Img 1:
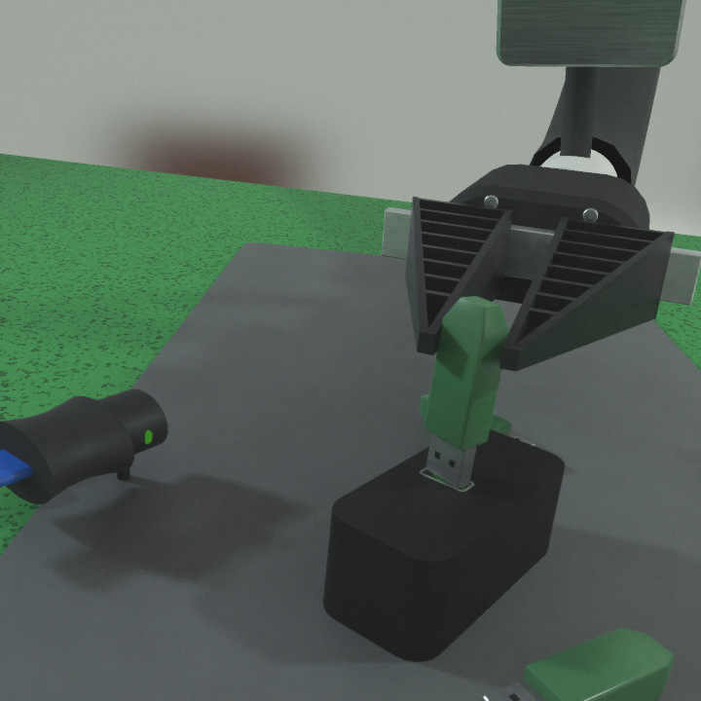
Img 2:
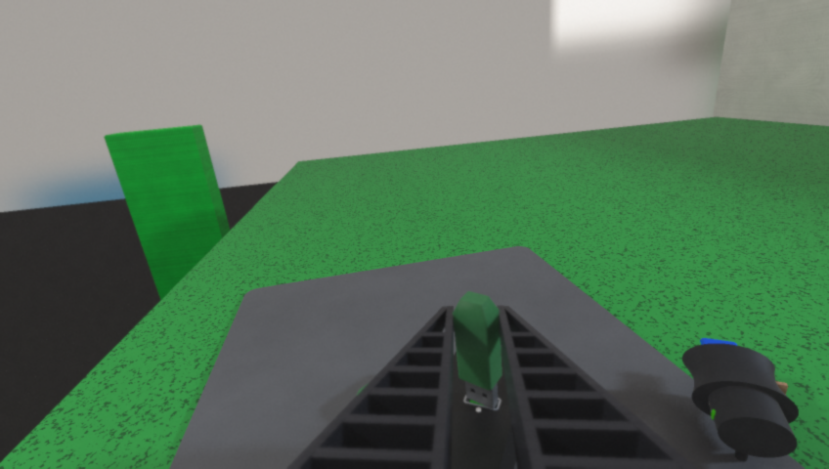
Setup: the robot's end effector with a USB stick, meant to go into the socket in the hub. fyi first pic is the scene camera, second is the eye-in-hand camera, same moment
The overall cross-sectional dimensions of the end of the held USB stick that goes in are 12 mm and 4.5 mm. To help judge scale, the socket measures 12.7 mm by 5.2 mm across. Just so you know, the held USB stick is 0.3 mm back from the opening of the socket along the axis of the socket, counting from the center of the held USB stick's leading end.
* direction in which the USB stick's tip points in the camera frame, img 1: [-0.13, 0.94, 0.31]
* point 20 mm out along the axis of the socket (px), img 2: [480, 359]
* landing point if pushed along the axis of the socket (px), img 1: [446, 478]
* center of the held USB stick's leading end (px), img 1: [446, 477]
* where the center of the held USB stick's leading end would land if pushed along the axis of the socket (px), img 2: [482, 400]
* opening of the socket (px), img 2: [482, 400]
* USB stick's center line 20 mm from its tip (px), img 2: [479, 360]

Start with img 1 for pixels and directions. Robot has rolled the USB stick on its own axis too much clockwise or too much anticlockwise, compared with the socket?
clockwise

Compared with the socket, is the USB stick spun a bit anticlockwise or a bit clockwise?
clockwise
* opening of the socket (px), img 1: [446, 478]
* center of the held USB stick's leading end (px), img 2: [482, 399]

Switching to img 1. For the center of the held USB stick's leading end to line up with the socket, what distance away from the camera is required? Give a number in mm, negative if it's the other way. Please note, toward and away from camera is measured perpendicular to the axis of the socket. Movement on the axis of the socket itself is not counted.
0
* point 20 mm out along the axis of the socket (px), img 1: [457, 409]
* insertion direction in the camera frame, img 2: [0.09, 0.93, 0.35]

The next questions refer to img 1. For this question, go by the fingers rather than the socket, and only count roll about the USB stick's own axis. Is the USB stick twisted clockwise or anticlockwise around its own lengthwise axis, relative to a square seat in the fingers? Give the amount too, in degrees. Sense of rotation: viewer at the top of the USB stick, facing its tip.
clockwise, 31°
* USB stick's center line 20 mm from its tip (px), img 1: [460, 407]

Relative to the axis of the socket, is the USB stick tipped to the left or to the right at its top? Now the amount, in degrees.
right, 2°

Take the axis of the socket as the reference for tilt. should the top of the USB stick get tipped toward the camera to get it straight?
yes

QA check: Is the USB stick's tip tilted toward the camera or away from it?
The tip is tilted 3° toward the camera.
